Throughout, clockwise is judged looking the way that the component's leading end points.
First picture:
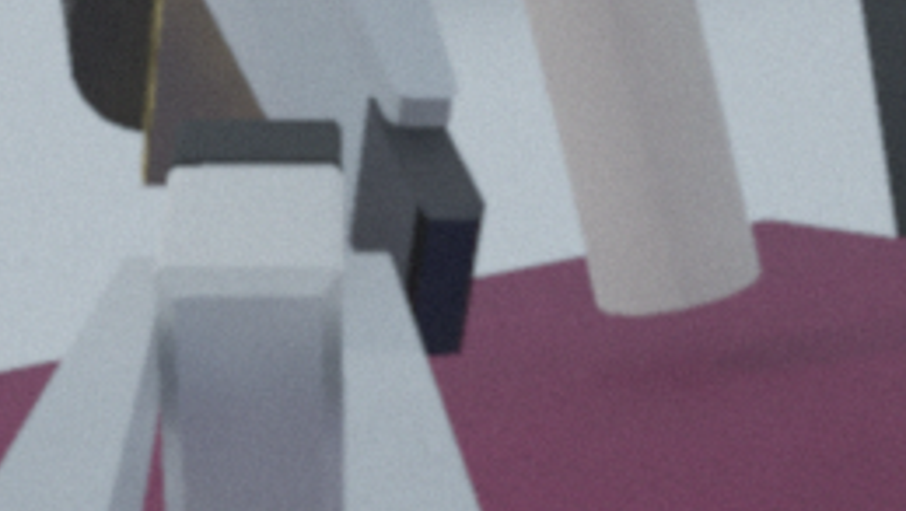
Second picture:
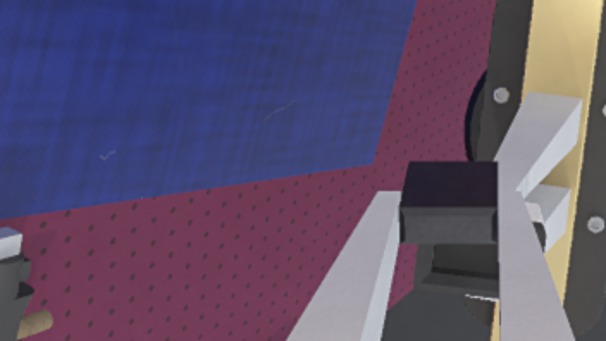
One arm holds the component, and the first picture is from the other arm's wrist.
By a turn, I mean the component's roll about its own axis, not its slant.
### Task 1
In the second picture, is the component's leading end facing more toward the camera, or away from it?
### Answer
away
